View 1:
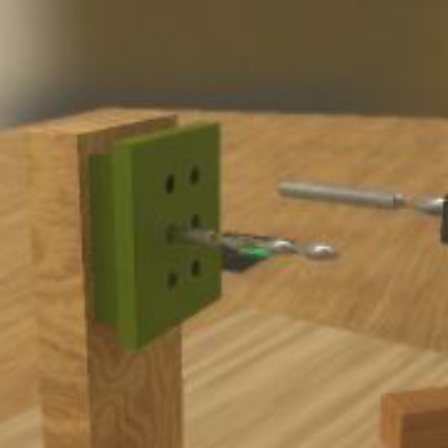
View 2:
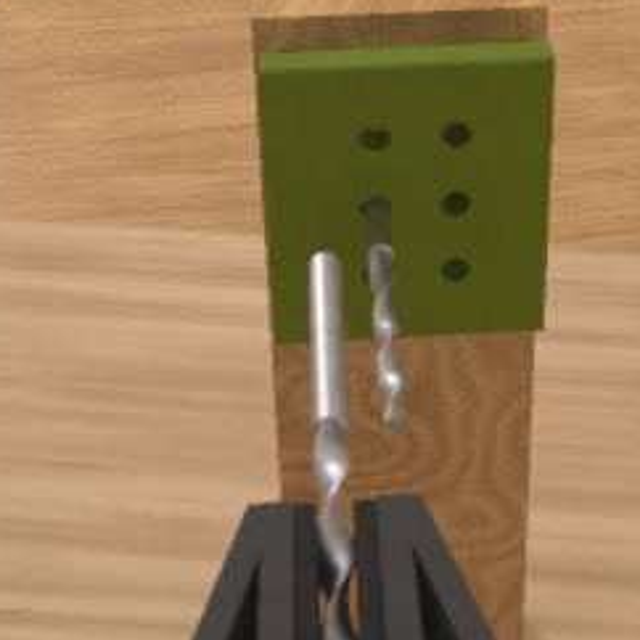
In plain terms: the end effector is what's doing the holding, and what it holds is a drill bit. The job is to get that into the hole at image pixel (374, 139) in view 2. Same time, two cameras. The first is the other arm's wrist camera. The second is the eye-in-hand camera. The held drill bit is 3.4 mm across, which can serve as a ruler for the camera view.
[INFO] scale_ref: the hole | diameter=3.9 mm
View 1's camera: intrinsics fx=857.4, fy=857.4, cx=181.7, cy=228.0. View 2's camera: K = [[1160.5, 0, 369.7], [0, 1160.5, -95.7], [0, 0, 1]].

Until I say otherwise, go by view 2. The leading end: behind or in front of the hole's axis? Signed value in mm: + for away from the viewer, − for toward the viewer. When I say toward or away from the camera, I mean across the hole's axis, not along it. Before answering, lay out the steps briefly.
View 2: leading end at (324, 263), hole at (374, 139)
View 1: leading end at (280, 187), hole at (170, 184)
Let g be the gap along the axis, d the offset away from view 2's camera, and s the offset to the right in view 2
s ≈ -6.8 mm
In view 2 it looks 12.3 mm out along the axis: 0.54 g + 0.84 d + 0.03 s = 12.3
In view 1 it looks 21.0 mm out along the axis: 0.87 g + 0.13 d + 0.49 s = 21.0
Solving: g = 28.5 mm, d = -3.4 mm
So: -3.4
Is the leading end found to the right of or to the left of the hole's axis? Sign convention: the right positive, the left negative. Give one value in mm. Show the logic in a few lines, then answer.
Leading end at (324, 263), hole at (374, 139)
Gap along the axis ≈ 28.6 mm
Pushed straight in, it lands at (320, 121)
Its miss has a component of 52.5 px to the left
Scale that way ≈ 7.68 px/mm
Offset = 52.5 / 7.68 = 6.8 mm
So: -6.8
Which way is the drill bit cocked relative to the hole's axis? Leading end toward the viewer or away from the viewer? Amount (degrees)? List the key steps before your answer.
Leading end at (324, 263)
30 mm back along its center line: (334, 506)
If it were straight, that would be at (332, 497)
The difference has a component of 9.5 px away from the viewer
At about 9.07 px/mm, that's 9.5 / 9.07 = 1.0 mm
Its back end leans asin(1.0 / 30) = 2° that way, so its leading end points toward the viewer
So: toward, 2 degrees
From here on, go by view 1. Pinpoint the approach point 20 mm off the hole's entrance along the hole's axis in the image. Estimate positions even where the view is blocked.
(255, 192)
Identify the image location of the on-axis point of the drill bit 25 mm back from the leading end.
(411, 203)
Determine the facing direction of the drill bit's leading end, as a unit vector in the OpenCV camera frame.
[-0.87, -0.14, 0.47]
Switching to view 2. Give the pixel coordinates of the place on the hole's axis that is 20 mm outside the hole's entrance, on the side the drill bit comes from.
(384, 234)
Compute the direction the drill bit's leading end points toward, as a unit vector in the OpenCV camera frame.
[-0.06, -0.39, 0.92]
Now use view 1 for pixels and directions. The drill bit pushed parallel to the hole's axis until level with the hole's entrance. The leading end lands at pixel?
(153, 175)
